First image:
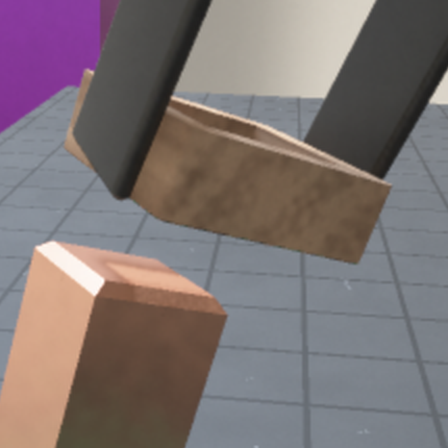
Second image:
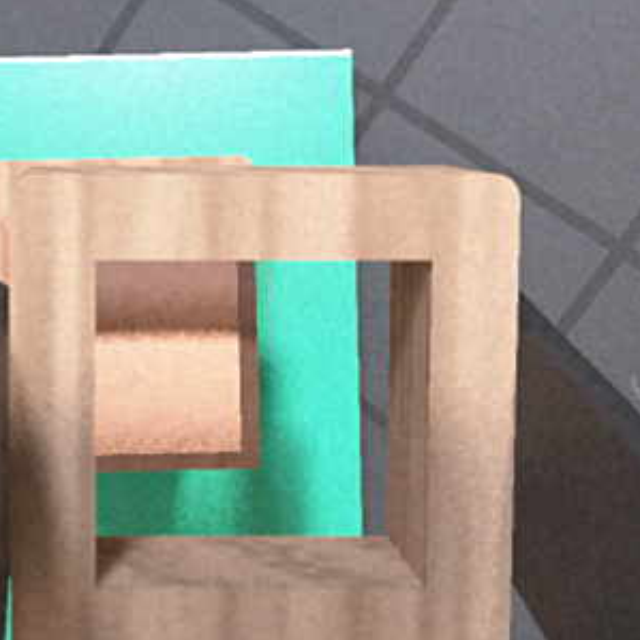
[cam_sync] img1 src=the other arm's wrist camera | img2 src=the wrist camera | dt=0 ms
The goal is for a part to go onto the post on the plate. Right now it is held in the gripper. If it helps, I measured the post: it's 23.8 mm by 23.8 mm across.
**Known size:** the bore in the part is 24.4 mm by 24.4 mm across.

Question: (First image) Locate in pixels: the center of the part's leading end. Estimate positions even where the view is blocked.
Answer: (207, 204)
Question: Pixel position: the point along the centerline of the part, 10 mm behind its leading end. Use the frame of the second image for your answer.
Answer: (257, 418)
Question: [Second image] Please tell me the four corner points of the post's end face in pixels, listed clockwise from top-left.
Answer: (20, 240), (236, 235), (241, 451), (25, 456)
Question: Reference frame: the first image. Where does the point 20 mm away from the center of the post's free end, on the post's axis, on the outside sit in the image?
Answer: (168, 141)
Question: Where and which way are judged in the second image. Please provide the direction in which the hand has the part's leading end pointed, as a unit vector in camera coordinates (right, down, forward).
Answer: [0.00, -0.07, 1.00]
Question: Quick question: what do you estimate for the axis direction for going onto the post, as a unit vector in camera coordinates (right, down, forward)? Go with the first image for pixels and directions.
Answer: [-0.28, 0.89, 0.36]
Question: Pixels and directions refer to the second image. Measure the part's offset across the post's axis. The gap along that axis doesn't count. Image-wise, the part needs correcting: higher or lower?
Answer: Higher
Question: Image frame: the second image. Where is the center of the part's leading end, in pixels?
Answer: (240, 390)
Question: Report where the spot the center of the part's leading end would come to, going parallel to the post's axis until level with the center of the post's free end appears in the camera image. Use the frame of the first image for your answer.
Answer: (184, 280)
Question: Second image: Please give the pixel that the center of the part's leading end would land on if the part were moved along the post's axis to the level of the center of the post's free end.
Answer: (223, 370)
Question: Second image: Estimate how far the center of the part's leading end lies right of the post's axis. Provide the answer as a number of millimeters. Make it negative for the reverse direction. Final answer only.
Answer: +8.5
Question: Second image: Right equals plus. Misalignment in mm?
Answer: 8.5 mm
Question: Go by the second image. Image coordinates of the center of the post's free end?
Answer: (130, 346)
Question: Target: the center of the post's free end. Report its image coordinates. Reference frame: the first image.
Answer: (133, 268)
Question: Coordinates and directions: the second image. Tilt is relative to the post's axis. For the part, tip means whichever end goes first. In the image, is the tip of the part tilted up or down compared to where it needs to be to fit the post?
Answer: up
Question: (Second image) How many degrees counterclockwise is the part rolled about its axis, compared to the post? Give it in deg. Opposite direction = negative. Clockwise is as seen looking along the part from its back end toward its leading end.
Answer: -1
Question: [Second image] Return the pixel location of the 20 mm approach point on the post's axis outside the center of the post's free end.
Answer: (140, 375)
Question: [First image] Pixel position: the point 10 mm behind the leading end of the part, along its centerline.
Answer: (229, 141)
